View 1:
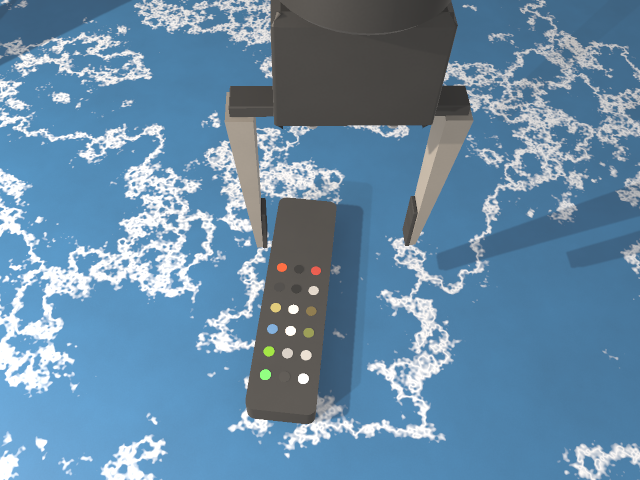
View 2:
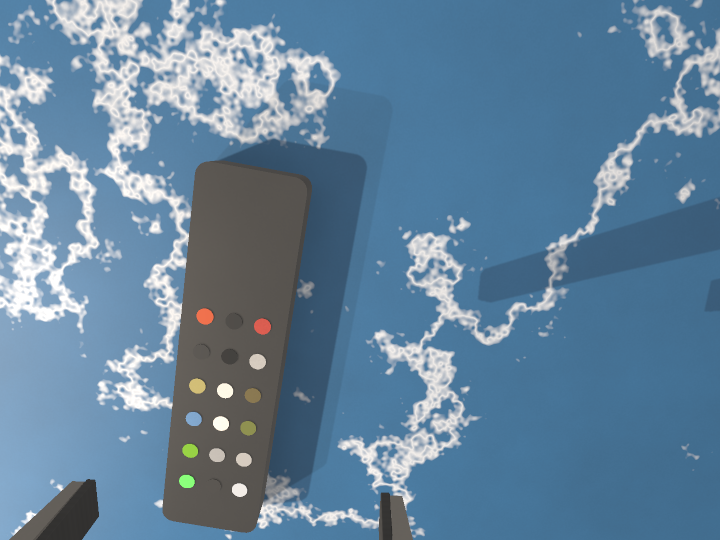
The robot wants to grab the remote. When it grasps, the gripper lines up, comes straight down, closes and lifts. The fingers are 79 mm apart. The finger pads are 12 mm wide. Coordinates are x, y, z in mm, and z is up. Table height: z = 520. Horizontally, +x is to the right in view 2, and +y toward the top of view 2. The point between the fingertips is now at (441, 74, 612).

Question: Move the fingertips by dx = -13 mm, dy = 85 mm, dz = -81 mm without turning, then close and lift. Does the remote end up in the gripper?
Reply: Yes
